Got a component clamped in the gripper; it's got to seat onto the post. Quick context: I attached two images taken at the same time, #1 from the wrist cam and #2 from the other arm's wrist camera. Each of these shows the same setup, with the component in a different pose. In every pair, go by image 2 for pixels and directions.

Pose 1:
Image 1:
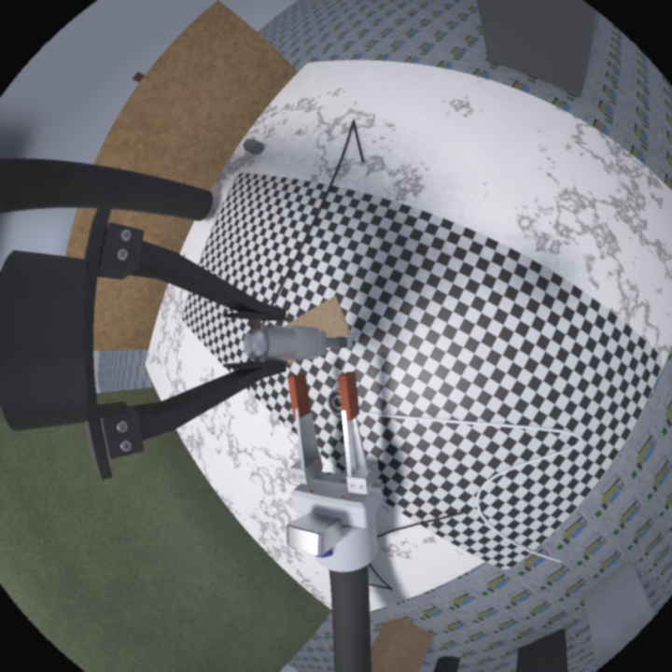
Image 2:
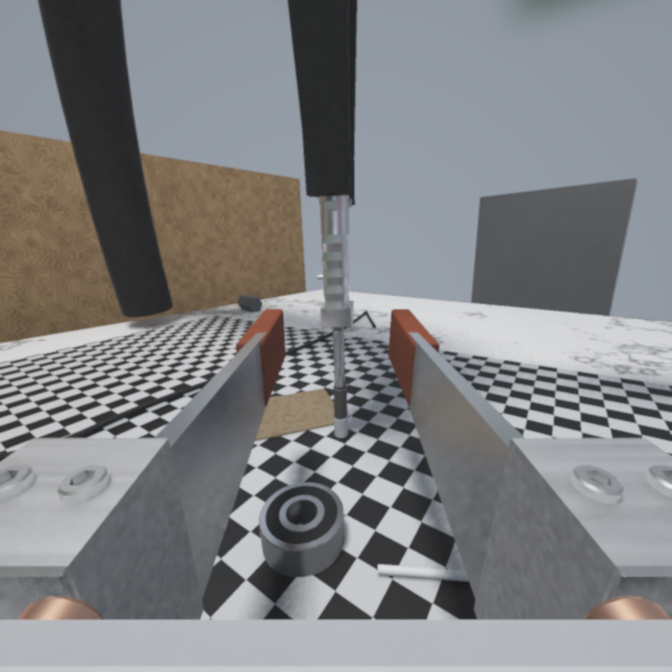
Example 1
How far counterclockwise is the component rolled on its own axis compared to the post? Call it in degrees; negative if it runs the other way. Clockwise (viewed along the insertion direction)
0

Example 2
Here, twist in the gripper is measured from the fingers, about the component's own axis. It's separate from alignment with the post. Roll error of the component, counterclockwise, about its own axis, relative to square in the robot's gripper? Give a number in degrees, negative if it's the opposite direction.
0

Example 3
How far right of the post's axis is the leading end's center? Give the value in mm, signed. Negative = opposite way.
0.0

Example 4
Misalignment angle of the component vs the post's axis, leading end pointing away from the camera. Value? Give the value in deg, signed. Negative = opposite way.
0

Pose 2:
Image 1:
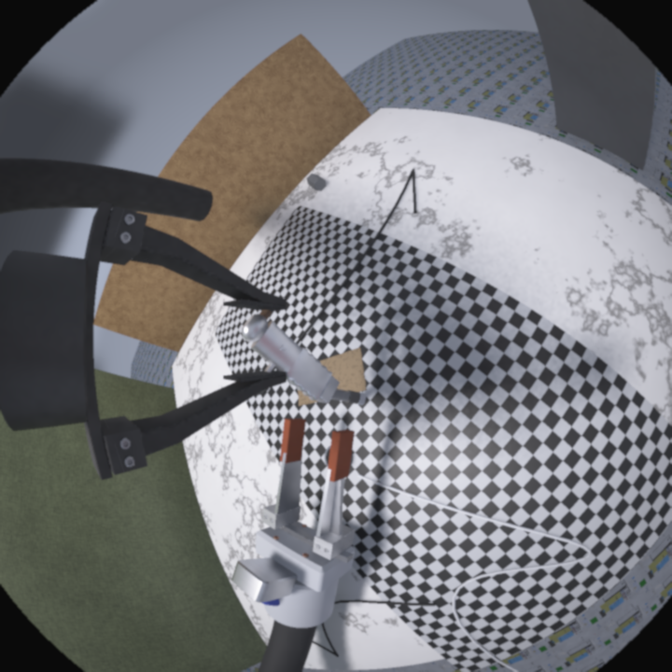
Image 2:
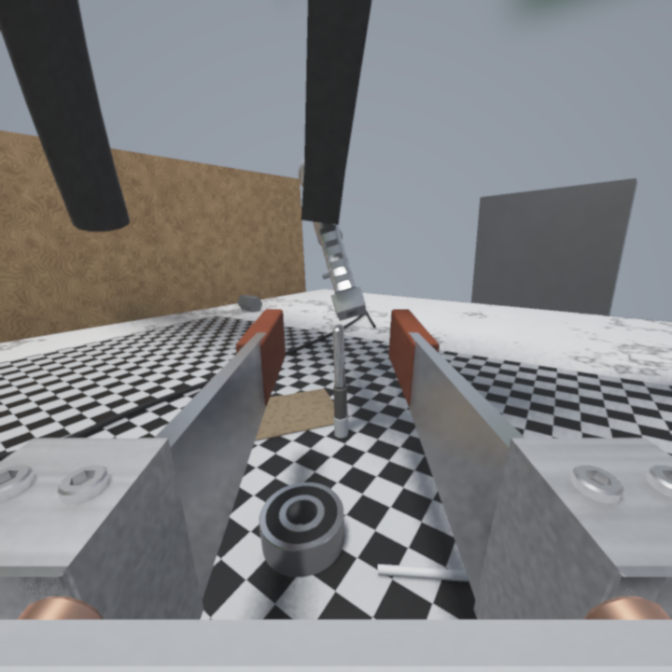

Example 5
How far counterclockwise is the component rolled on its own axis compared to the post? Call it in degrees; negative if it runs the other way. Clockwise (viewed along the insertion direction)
3

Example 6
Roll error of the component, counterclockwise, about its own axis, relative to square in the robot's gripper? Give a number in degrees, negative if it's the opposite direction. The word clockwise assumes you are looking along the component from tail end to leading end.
7

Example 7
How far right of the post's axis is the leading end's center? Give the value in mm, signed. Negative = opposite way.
6.9

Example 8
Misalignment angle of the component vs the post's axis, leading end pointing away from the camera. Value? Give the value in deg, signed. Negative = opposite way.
-25

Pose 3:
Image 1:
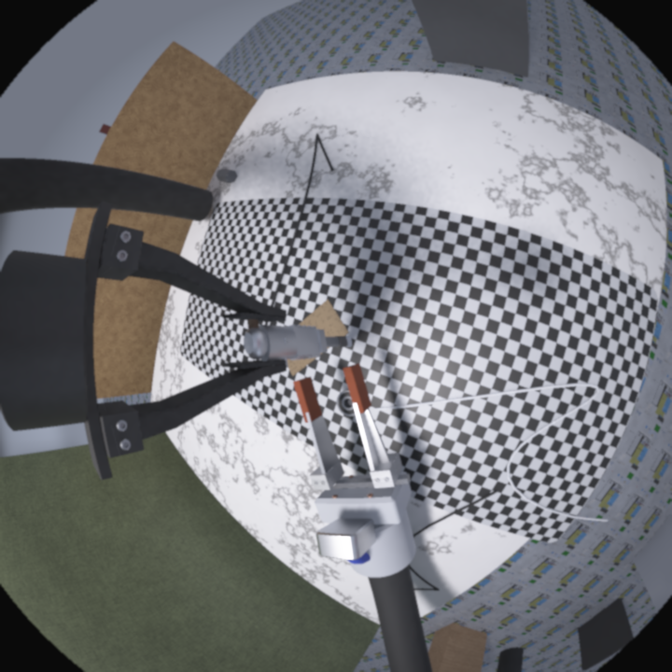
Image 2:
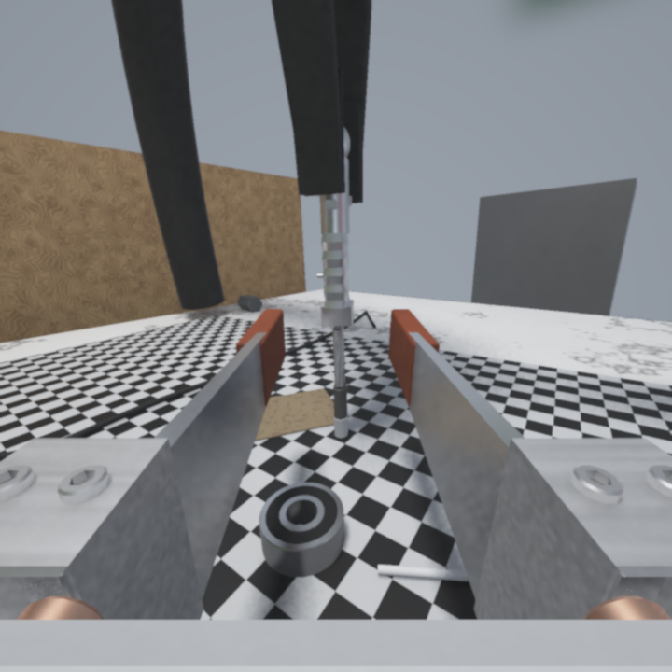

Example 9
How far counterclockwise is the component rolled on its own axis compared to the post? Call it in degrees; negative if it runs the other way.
0

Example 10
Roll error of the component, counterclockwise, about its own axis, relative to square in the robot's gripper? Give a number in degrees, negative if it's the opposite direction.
11

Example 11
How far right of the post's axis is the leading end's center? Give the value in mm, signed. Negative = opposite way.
0.1

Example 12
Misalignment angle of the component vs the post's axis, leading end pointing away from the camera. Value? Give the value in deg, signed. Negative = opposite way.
0

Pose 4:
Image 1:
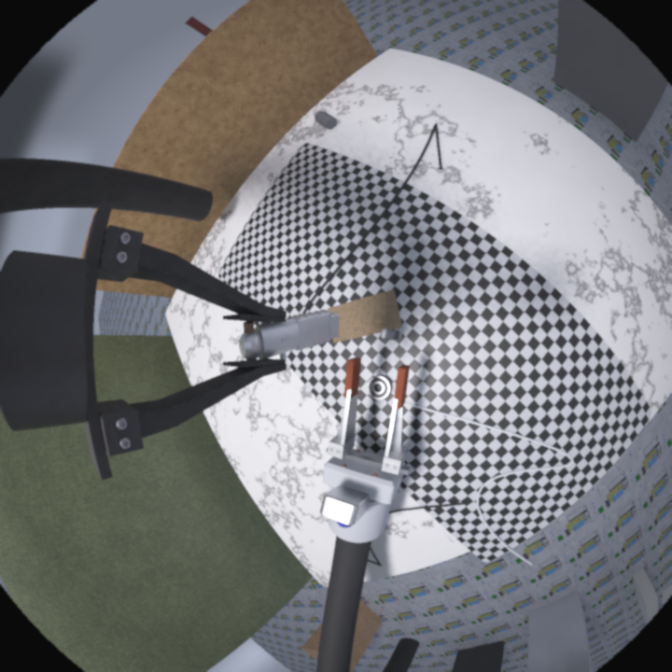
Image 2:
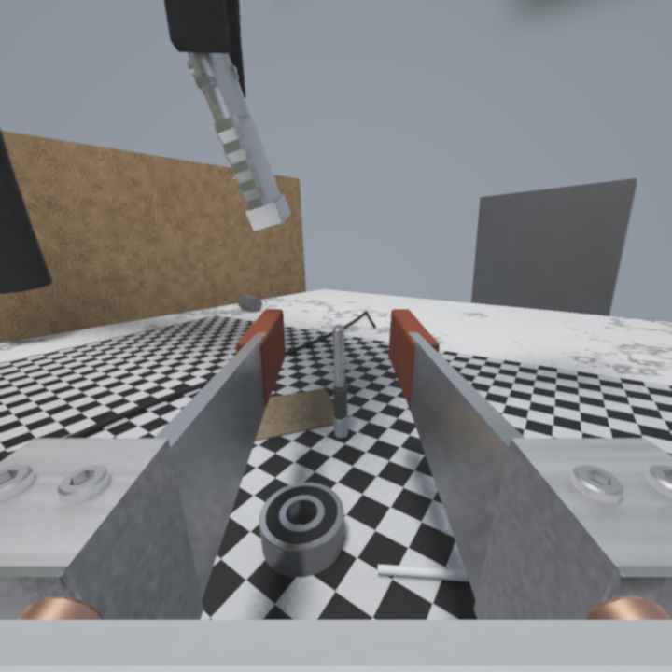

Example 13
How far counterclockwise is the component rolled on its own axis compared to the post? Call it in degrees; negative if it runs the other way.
0

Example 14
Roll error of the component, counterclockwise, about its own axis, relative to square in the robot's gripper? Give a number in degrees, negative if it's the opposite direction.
-14

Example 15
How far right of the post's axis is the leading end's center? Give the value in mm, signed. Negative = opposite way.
-28.2

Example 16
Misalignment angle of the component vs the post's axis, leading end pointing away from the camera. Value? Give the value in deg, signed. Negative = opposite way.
14

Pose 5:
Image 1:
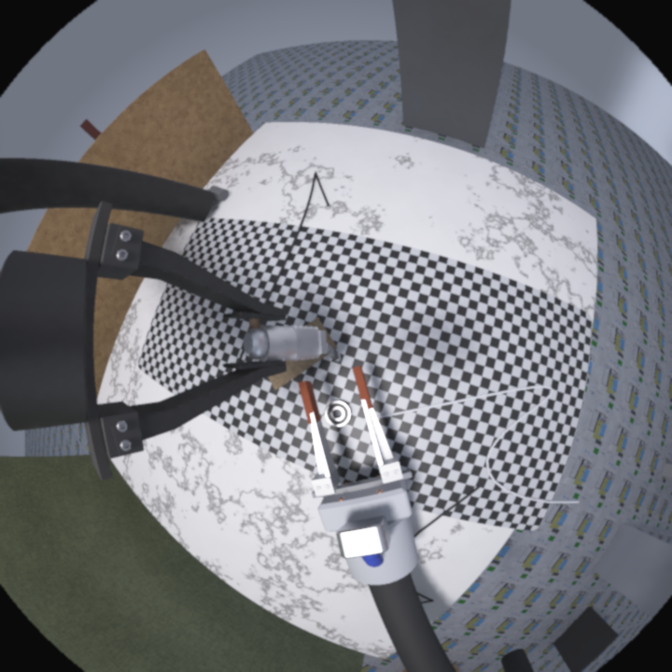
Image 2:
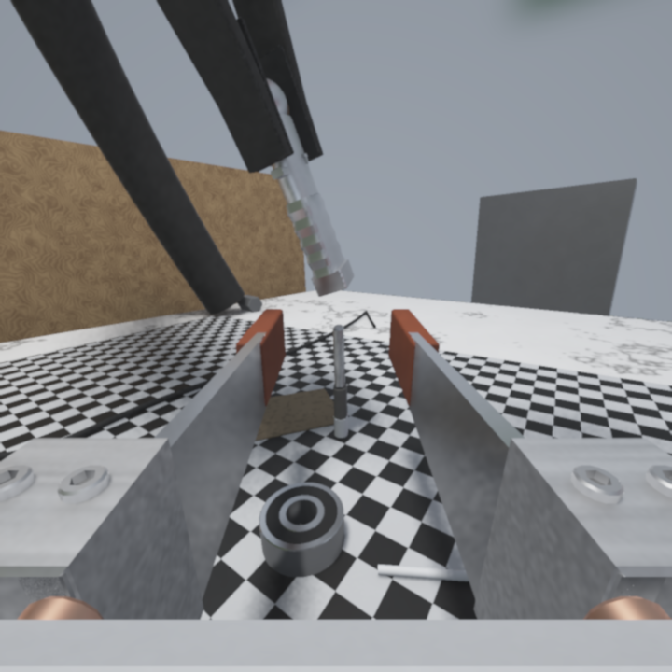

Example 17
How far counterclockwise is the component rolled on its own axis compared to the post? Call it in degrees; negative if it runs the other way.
-9

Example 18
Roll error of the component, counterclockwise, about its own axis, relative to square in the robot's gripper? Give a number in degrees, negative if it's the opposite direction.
4

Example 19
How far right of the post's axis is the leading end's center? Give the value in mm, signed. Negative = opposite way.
0.0

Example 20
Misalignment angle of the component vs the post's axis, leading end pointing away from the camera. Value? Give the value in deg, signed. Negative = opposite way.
7
